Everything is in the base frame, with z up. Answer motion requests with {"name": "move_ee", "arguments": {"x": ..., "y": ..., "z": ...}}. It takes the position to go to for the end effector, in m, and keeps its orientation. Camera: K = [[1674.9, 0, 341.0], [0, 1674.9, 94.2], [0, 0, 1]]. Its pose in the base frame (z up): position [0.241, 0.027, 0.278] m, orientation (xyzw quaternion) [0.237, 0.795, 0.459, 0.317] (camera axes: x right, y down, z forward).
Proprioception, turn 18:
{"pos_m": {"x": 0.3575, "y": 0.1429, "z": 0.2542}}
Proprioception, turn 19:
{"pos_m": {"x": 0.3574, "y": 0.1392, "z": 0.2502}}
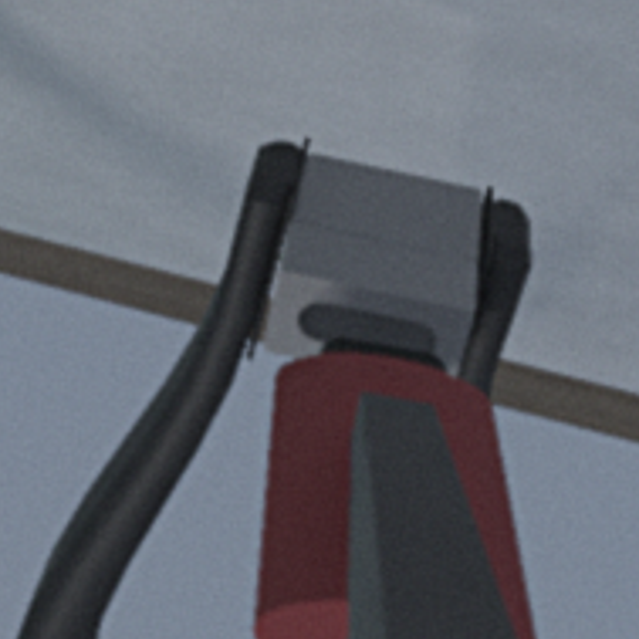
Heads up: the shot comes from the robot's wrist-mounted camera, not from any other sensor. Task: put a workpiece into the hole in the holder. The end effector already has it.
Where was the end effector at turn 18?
{"x": 0.3575, "y": 0.1429, "z": 0.2542}
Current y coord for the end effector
0.1392
